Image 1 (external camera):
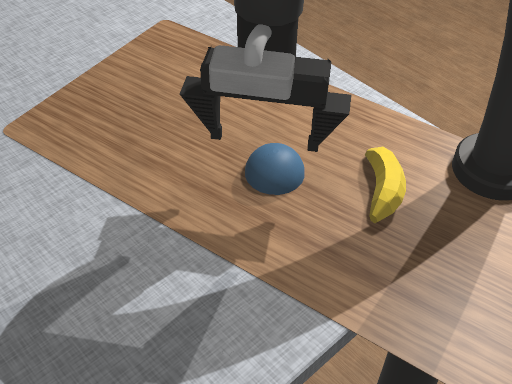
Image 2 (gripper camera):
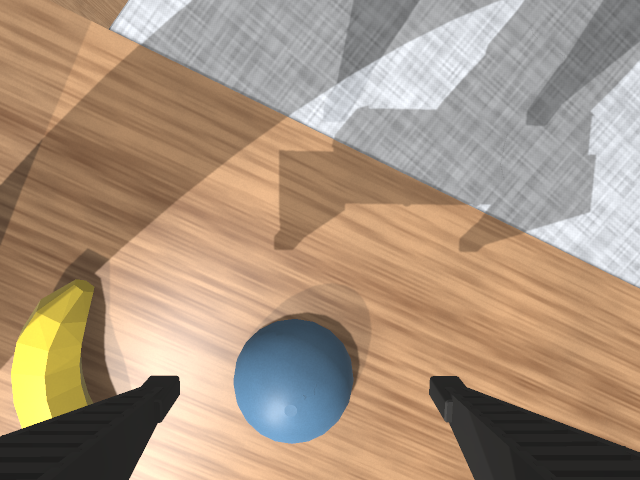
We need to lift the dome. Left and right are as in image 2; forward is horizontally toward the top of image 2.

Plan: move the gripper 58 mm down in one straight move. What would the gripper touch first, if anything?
Nothing

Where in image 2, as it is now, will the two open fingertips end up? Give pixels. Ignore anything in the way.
(222, 324) and (391, 325)

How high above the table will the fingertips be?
18 mm

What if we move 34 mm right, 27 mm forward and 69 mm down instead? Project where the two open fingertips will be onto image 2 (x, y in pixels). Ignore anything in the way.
(290, 266) and (452, 268)

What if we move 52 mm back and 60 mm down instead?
(226, 419) and (388, 419)

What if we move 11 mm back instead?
(181, 415) and (428, 415)

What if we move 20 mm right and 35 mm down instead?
(255, 343) and (448, 344)

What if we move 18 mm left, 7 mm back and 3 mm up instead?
(122, 410) and (377, 410)

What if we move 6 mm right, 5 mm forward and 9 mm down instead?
(204, 359) and (436, 359)

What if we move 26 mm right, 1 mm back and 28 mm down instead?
(266, 351) and (467, 352)

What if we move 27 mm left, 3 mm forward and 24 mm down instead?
(133, 349) and (344, 349)
